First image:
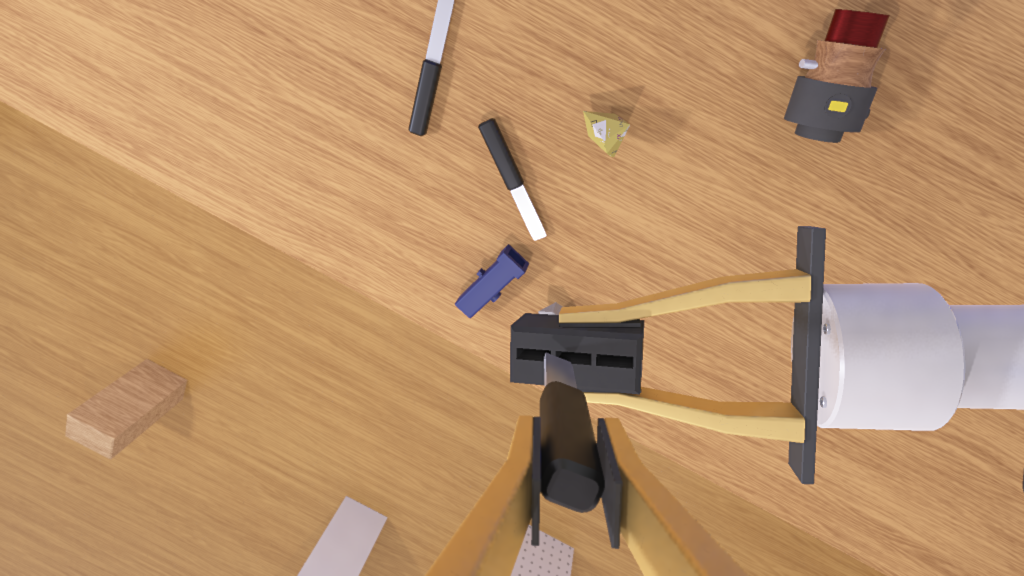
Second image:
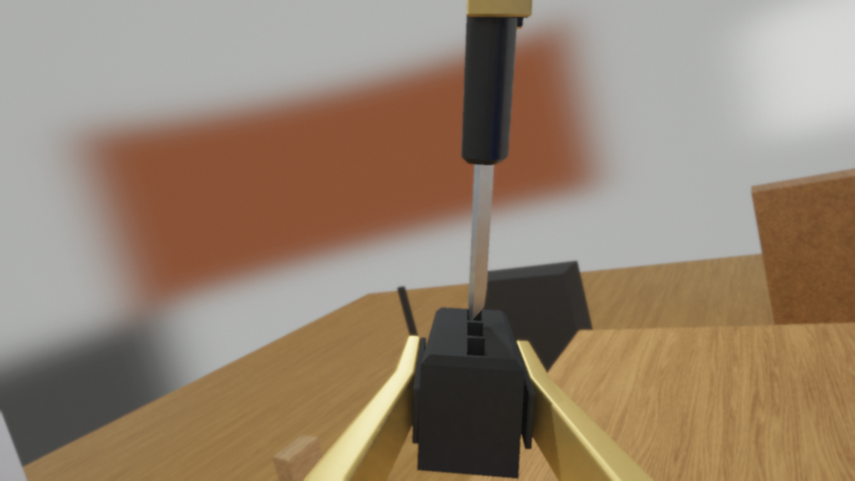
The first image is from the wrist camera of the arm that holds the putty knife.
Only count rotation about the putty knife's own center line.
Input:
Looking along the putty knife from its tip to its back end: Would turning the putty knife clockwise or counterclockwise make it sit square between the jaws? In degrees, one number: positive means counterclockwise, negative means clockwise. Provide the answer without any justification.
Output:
-21

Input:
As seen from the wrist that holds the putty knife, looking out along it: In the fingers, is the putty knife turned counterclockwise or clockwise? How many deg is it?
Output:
21° clockwise

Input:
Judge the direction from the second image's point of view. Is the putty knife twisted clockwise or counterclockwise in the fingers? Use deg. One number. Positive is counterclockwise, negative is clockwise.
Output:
-21

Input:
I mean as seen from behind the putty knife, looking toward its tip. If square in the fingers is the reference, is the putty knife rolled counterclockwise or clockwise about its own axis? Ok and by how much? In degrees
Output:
21° clockwise
